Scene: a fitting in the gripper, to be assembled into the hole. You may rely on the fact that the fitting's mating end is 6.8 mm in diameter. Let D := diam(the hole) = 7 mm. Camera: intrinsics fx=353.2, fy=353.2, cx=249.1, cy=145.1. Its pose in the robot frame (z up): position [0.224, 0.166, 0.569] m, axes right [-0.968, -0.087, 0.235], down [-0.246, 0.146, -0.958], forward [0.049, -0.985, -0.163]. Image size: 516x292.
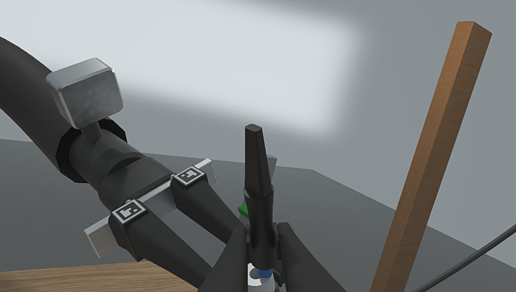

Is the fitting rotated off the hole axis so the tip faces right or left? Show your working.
Tip at (265, 272)
50 mm back along its center line: (258, 188)
If it were straight, that would be at (244, 186)
The difference has a component of 12.4 px right
At about 2.48 px/mm, that's 12.4 / 2.48 = 5.0 mm
Its back end leans asin(5.0 / 50) = 6° that way, so its tip points left
Final answer: left
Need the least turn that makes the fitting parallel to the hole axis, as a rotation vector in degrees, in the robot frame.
[2, 6, -3]
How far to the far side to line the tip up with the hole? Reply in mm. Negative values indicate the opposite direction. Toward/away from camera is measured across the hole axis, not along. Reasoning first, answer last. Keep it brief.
Tip at (265, 272), hole at (256, 273)
Gap along the axis ≈ 1.6 mm
Pushed straight in, it lands at (265, 274)
Its miss has a component of 4.2 px to the near side
Scale that way ≈ 1.64 px/mm
Offset = 4.2 / 1.64 = 2.6 mm
Final answer: 2.6
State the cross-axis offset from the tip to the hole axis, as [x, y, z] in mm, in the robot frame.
[4.3, -1.6, -1.2]
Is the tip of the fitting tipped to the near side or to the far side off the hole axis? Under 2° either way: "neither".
far side
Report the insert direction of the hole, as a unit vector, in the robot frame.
[-0.37, -0.34, -0.86]
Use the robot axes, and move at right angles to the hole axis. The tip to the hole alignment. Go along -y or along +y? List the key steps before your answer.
Move right ≈ -4.0 mm, along [-0.88, -0.17, 0.45]
Move to the far side ≈ 2.5 mm, along [0.30, -0.92, 0.24]
y: -4.0 × -0.17 + 2.5 × -0.92 = -1.6 mm
Final answer: -y
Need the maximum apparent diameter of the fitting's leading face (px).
14
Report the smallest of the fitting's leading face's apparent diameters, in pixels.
12
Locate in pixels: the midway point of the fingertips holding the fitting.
(262, 232)
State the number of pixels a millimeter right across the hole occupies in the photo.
2.1
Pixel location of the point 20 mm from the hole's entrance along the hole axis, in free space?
(248, 242)
